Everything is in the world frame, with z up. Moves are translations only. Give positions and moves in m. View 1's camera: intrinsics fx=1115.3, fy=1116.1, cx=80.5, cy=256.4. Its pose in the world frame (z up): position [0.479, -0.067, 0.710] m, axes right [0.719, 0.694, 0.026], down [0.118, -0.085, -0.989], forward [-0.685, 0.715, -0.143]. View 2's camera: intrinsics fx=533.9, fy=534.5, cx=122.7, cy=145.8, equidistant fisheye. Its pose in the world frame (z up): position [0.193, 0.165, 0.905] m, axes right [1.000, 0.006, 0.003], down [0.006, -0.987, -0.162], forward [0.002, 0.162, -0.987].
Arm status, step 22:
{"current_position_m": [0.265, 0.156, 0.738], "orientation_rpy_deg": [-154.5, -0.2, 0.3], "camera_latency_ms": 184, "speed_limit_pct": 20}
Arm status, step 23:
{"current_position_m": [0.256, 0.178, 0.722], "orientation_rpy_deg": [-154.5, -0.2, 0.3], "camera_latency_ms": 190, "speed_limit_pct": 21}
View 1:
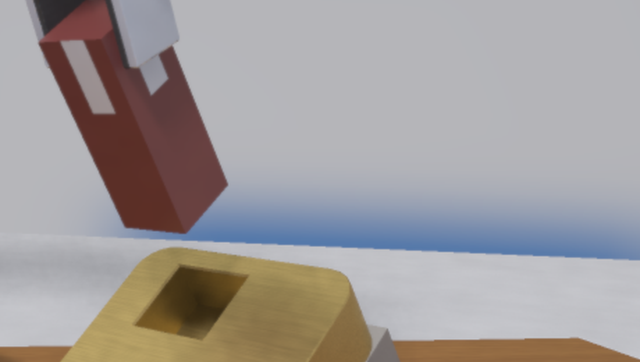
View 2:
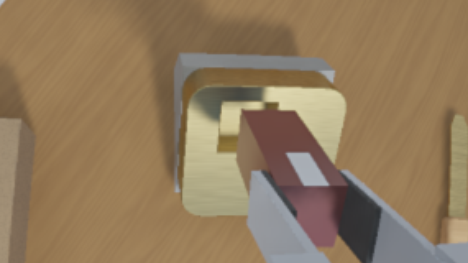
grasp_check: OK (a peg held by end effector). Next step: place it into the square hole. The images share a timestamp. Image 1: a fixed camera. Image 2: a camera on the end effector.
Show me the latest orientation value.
[-154.5, -0.2, 0.3]
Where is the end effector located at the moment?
[0.256, 0.178, 0.722]
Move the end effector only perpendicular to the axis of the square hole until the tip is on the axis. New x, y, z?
[0.255, 0.169, 0.715]
